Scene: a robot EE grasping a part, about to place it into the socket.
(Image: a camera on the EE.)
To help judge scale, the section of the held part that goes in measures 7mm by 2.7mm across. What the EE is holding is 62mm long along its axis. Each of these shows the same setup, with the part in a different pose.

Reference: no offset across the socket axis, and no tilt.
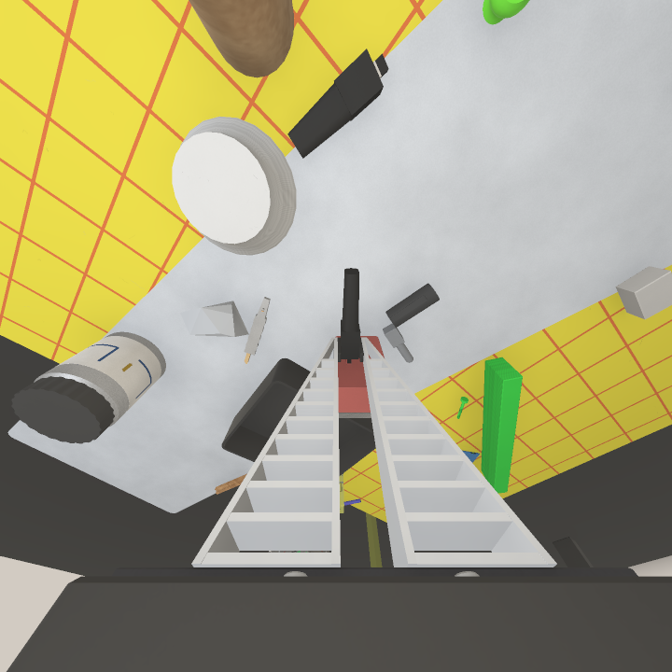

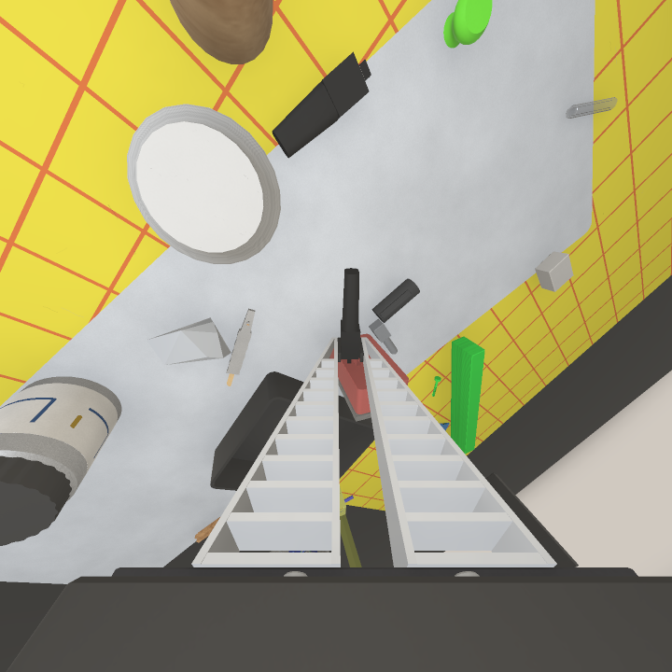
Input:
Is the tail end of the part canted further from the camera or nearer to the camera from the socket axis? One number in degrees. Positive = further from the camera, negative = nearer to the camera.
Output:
0
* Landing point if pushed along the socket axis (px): [348, 362]
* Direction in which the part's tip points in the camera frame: [0.00, 0.87, 0.49]

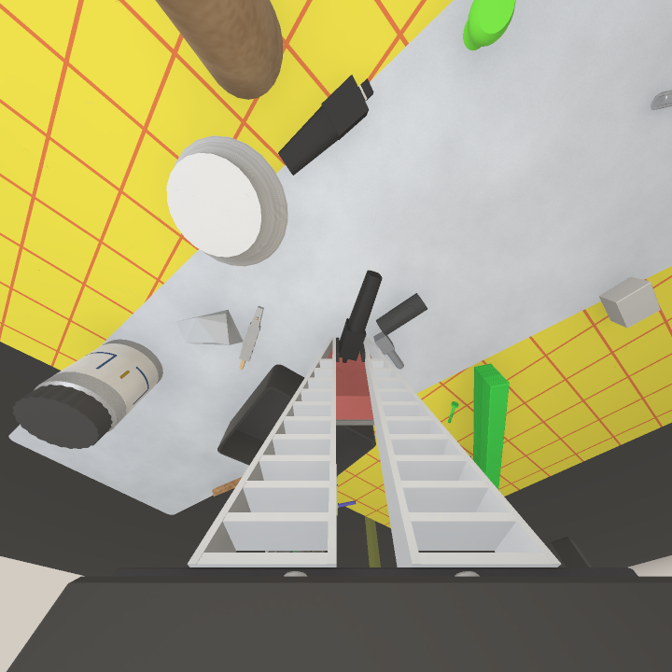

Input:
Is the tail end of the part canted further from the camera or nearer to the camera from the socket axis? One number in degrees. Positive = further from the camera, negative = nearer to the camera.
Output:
1
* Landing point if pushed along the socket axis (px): [343, 370]
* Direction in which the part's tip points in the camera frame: [-0.27, 0.84, 0.47]

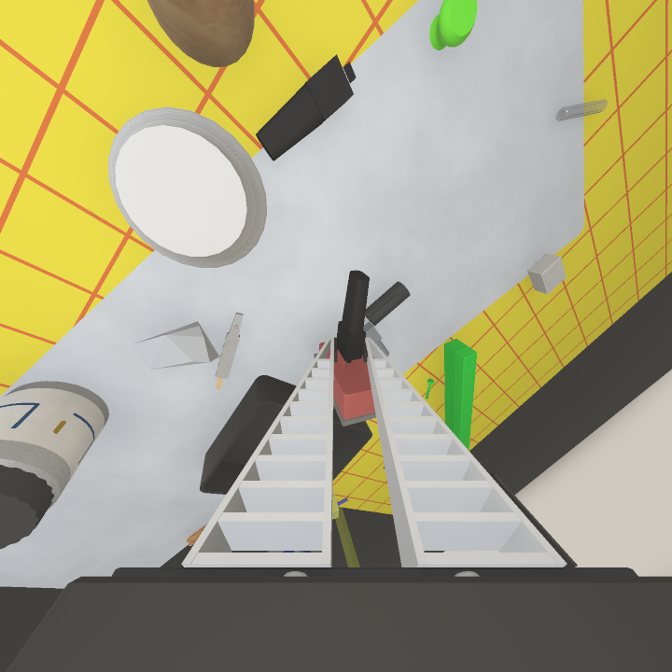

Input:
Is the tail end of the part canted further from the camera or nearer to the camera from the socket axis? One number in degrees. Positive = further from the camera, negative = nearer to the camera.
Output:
-5
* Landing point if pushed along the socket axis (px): [347, 363]
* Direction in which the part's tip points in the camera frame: [-0.08, 0.82, 0.57]

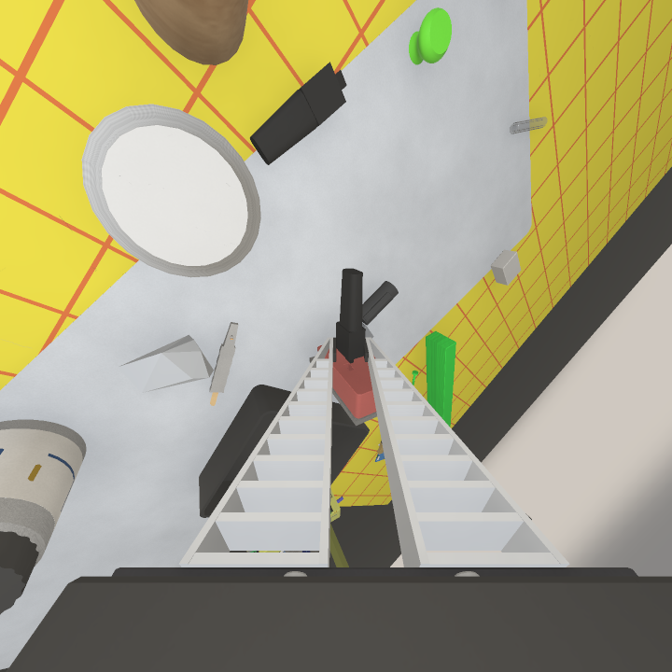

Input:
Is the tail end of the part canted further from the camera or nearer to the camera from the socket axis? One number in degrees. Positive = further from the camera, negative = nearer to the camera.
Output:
0
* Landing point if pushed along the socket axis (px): [349, 366]
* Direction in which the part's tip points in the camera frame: [0.00, 0.87, 0.49]
